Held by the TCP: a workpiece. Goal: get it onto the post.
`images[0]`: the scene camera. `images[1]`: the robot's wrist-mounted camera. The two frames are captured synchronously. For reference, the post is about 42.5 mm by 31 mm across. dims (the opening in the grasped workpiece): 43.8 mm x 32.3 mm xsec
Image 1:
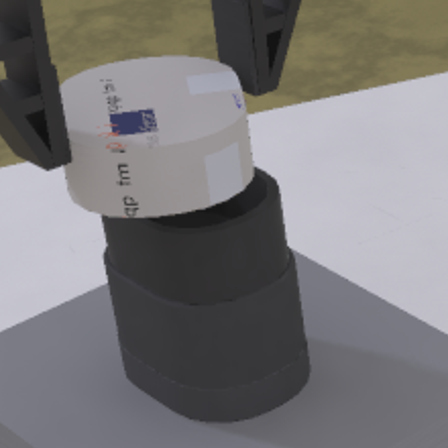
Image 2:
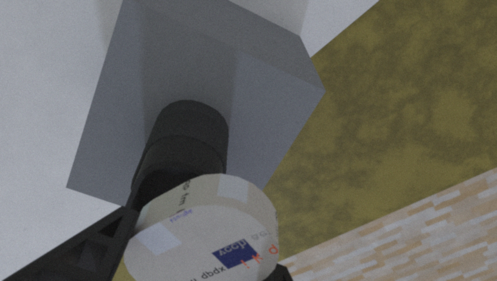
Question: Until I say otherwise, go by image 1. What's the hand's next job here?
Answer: Tilt the workpiece's back end 3.8° towards the camera, pivoting on its leading end. Roll it 29.8° counterclockwise, as seen from its back end. Shift the workpiece 4.9 mm right and 13.7 mm away from the camera. Then slide it straight on.

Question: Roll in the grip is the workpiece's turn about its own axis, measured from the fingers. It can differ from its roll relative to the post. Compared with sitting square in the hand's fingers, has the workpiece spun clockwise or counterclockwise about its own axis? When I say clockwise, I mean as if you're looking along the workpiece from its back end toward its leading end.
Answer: Clockwise
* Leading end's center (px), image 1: x=158, y=167
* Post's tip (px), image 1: x=186, y=187
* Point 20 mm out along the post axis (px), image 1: x=172, y=100
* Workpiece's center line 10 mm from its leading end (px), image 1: x=151, y=120
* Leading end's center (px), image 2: x=206, y=225
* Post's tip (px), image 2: x=171, y=208
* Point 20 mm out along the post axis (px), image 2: x=161, y=250
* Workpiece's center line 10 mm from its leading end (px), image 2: x=202, y=248
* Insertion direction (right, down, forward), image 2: [-0.02, -0.52, 0.86]
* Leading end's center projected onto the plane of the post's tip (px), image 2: x=209, y=201
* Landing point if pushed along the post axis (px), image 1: x=168, y=220

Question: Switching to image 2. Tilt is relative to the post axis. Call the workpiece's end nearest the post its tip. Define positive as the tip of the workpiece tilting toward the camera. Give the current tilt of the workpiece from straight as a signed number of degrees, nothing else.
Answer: 2.0

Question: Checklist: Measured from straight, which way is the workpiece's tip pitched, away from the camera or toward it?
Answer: The tip is pitched 2.0° toward the camera.
